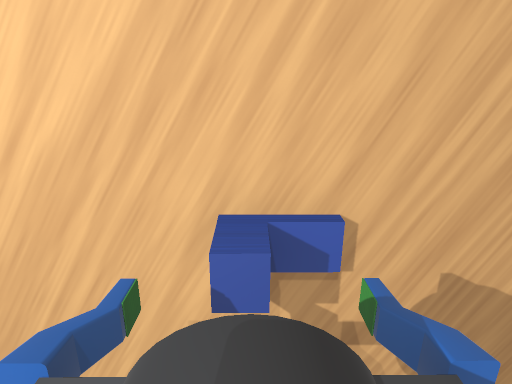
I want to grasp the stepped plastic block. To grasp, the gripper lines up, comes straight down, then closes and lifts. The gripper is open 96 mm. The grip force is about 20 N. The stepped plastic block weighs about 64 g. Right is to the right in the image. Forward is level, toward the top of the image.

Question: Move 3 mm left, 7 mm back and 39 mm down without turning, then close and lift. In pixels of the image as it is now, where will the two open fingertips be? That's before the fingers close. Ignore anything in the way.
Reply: (157, 262) and (331, 262)

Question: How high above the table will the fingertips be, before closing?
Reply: 31 mm

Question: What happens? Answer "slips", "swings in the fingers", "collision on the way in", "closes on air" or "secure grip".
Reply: secure grip
